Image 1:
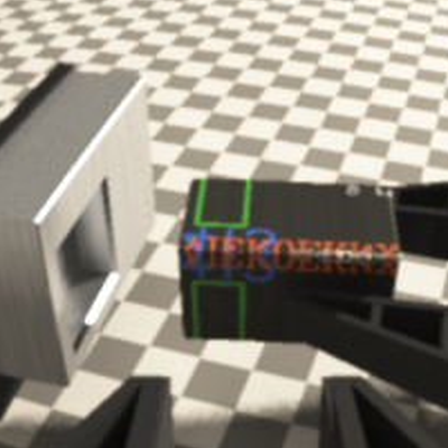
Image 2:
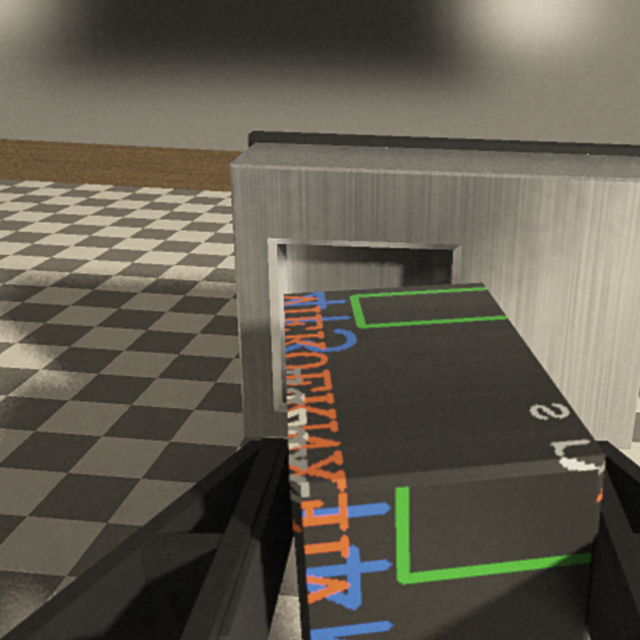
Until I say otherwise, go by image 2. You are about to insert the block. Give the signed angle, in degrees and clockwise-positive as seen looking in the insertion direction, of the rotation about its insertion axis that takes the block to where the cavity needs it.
+2.1°

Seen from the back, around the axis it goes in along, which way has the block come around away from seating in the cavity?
Counterclockwise

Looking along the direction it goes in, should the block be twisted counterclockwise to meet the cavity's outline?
No.

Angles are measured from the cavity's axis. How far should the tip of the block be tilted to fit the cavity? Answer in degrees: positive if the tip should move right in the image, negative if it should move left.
+9.9°

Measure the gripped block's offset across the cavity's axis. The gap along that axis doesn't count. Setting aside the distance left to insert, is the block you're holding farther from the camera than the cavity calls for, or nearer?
Nearer

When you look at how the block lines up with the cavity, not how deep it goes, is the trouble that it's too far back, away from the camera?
No

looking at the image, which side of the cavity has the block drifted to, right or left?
right

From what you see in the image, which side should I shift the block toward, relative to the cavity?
The left

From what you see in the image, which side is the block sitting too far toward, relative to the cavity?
The right
